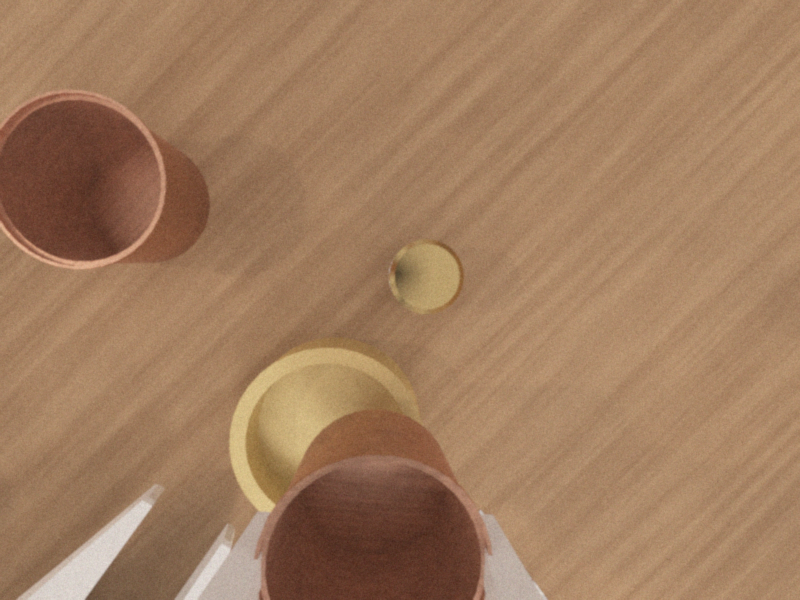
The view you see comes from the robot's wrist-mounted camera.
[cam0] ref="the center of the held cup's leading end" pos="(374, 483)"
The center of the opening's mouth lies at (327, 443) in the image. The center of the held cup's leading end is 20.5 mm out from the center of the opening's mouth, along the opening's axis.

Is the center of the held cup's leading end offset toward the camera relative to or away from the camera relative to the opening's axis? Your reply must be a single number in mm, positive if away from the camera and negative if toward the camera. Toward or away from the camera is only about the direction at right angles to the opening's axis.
2.7
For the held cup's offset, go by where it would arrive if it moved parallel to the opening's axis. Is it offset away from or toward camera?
Away
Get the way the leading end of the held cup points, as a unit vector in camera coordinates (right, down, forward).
[-0.06, -0.06, 1.00]
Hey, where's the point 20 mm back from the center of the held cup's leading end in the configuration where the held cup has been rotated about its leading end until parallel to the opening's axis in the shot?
(372, 515)
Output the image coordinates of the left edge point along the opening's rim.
(246, 430)
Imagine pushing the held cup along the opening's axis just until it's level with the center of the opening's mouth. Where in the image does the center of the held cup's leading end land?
(375, 458)
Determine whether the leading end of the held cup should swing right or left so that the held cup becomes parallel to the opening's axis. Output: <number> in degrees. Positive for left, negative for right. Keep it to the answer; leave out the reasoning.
-2
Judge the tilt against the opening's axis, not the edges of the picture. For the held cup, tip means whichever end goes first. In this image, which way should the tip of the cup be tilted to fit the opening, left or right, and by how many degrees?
Right, 2 degrees
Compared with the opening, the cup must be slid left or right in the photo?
Left
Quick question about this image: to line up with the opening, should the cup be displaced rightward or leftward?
It should be displaced leftward.
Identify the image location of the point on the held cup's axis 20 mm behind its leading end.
(374, 515)
